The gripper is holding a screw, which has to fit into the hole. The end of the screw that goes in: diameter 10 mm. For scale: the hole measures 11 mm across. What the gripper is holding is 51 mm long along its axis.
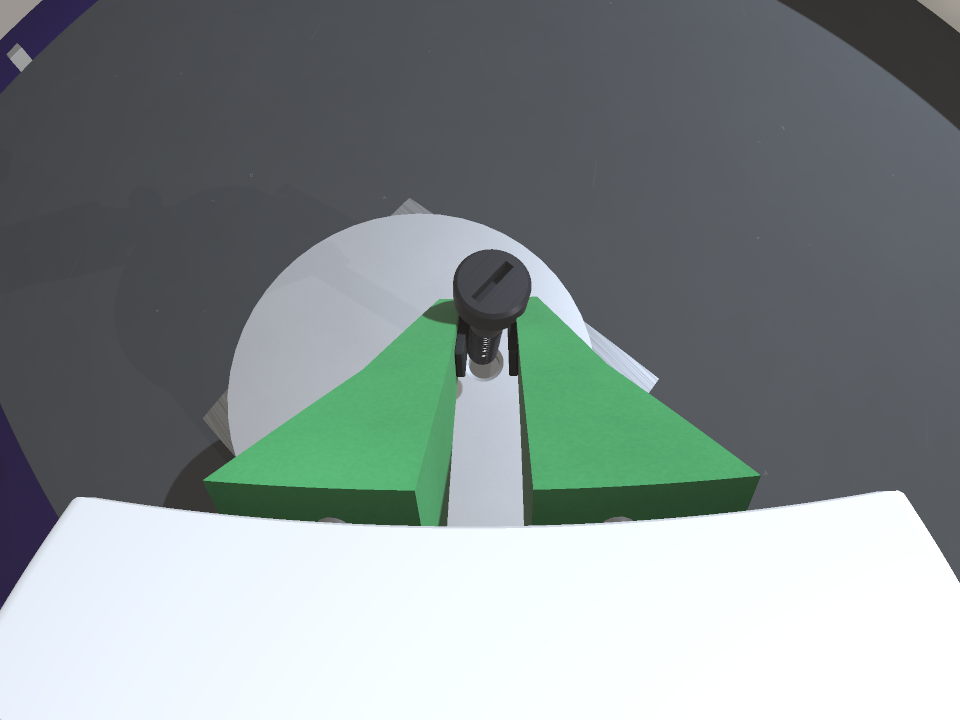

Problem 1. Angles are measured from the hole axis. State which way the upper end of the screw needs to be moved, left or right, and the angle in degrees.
Left, 5 degrees

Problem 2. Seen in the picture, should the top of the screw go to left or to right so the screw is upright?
left
